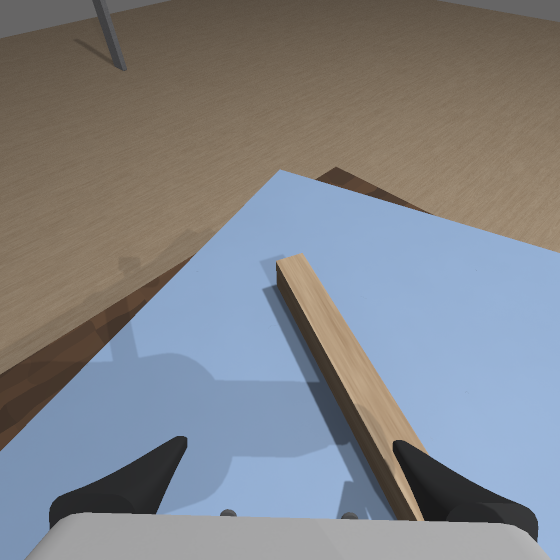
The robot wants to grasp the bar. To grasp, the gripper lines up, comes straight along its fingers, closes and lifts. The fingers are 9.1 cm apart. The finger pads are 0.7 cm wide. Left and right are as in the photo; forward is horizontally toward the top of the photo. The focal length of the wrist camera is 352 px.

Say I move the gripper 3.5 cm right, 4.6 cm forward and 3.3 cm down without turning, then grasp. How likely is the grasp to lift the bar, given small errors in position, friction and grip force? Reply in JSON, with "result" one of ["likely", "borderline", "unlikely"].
{"result": "likely"}
